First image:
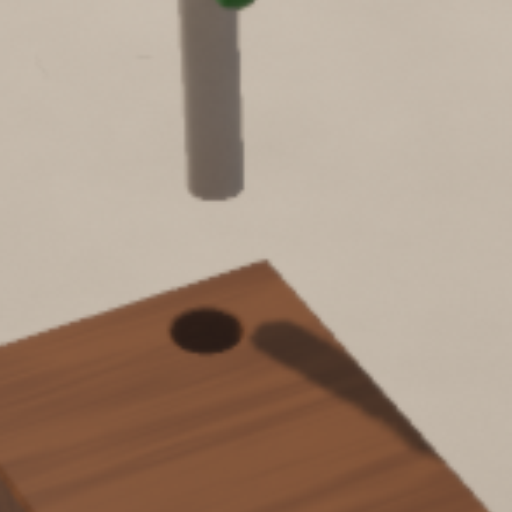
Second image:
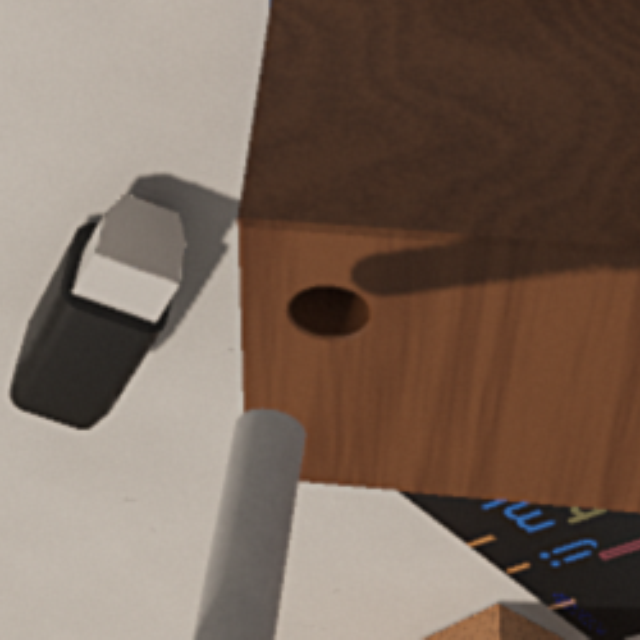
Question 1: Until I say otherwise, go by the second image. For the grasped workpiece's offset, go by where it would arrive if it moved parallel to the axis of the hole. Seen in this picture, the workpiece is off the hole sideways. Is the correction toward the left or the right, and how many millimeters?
Toward the right, 5.1 mm
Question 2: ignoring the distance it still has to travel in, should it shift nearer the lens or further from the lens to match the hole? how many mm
further from the lens, 3.9 mm
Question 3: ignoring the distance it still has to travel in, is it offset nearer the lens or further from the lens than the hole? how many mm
nearer the lens, 3.9 mm
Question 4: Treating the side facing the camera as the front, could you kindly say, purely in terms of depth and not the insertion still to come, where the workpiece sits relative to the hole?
In front of it
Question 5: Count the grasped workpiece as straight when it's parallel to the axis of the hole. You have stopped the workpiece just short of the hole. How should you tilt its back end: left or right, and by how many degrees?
Right, 3°
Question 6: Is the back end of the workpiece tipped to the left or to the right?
left
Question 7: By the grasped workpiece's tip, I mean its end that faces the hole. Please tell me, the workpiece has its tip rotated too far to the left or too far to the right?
Too far to the right.
